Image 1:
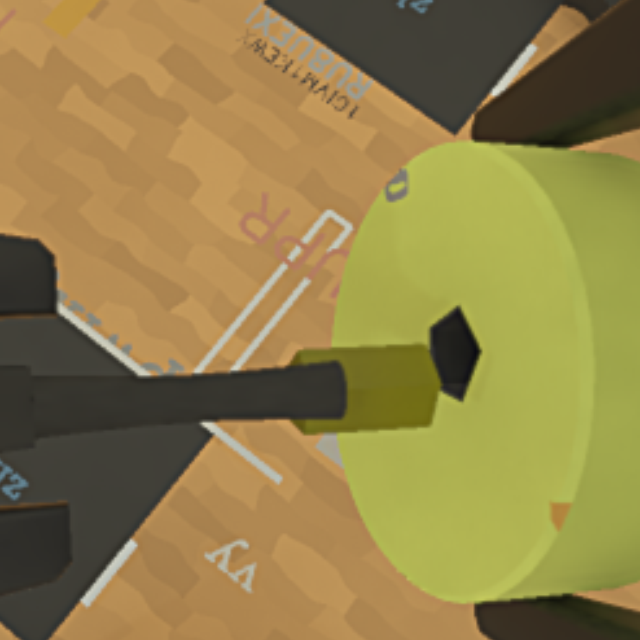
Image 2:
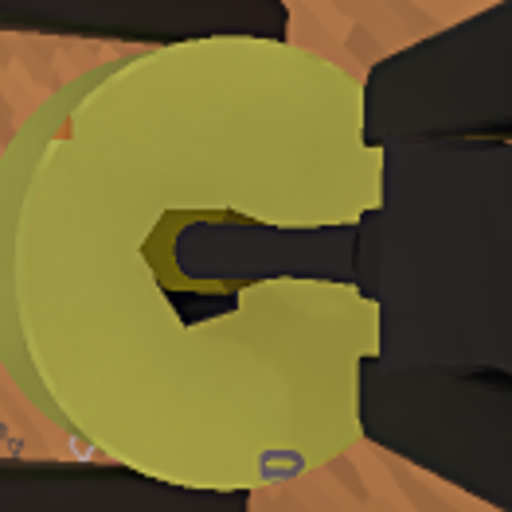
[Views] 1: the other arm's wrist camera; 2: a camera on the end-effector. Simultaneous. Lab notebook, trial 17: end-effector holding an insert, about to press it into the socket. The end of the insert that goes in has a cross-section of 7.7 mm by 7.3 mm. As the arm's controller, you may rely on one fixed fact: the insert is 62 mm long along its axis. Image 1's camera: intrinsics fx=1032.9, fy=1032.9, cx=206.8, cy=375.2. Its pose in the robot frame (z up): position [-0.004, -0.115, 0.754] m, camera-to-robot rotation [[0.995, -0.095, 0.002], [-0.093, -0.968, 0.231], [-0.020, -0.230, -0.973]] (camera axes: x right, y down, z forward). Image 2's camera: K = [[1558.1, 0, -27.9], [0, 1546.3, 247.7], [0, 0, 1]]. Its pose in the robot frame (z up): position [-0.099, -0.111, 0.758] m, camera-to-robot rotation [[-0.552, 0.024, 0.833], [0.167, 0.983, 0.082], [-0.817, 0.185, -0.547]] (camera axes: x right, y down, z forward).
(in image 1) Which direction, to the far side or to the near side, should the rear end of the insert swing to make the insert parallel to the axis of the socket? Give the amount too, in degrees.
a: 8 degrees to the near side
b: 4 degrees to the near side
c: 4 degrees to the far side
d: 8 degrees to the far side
a
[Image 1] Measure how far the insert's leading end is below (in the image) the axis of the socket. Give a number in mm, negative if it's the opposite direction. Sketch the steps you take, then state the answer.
Tip at (423, 385), socket at (451, 354)
Gap along the axis ≈ 6.9 mm
Pushed straight in, it lands at (486, 384)
Its miss has a component of 30.5 px toward the bottom of the picture
Scale that way ≈ 10.27 px/mm
Offset = 30.5 / 10.27 = 3.0 mm
Final answer: 3.0
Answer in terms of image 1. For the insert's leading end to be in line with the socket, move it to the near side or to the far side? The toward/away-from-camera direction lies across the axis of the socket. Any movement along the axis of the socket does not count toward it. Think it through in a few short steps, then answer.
Image 1: tip at (423, 385), socket at (451, 354)
Image 2: tip at (173, 249), socket at (201, 280)
Let g be the gap along the axis, d the offset away from image 1's camera, and s the offset downward in image 1
s ≈ 3.0 mm
In image 1 it looks 2.5 mm out along the axis: 0.84 g + 0.55 d - 0.01 s = 2.5
In image 2 it looks -3.1 mm out along the axis: 0.37 g + 0.92 d - 0.08 s = -3.1
Solving: g = 6.9 mm, d = -5.9 mm
Final answer: far side
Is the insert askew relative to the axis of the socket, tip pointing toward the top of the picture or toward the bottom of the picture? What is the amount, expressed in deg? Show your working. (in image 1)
Tip at (423, 385)
30 mm back along its center line: (99, 403)
If it were straight, that would be at (108, 390)
The difference has a component of 14.8 px toward the bottom of the picture
At about 11.83 px/mm, that's 14.8 / 11.83 = 1.3 mm
Its rear end leans asin(1.3 / 30) = 2° that way, so its tip points toward the top of the picture
Final answer: 2 degrees up
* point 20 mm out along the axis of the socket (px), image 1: (268, 354)
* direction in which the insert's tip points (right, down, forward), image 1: [0.98, -0.05, 0.20]
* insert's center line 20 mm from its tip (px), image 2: (289, 252)
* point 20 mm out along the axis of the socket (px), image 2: (285, 293)
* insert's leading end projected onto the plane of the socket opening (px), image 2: (149, 247)
